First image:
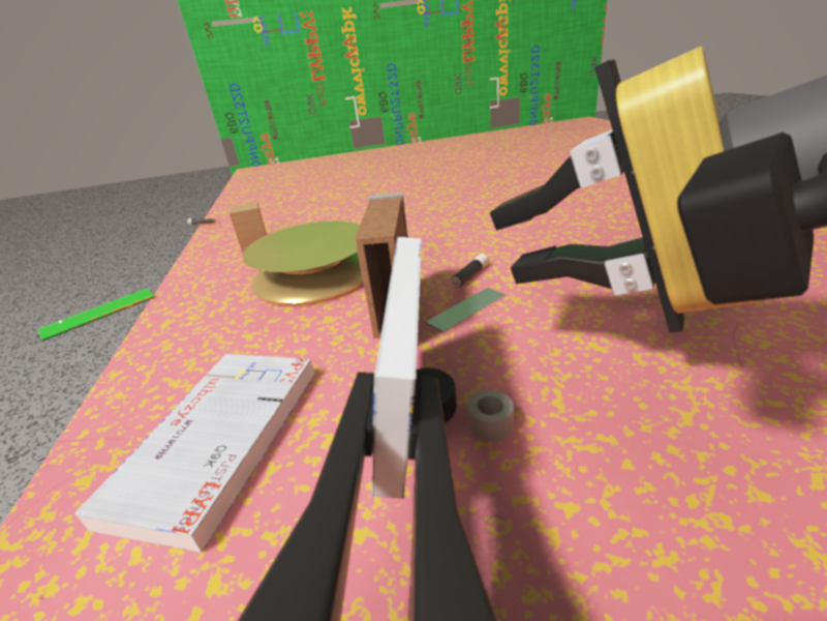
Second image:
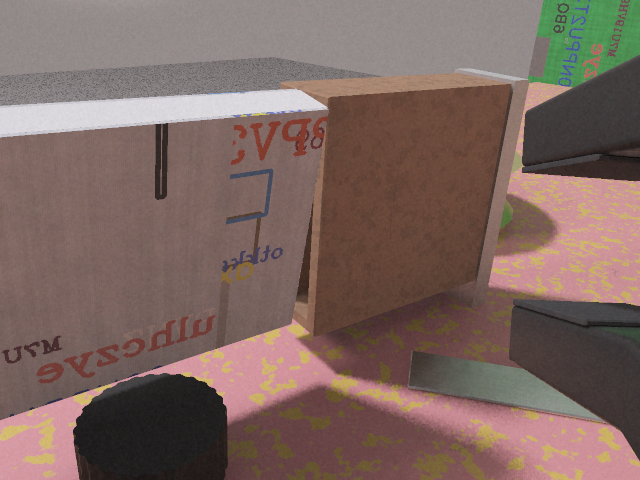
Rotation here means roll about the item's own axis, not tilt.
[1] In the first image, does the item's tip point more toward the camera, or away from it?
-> Away
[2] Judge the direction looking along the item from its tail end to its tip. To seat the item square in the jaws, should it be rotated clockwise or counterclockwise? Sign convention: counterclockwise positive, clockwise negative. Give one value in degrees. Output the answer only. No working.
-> 0
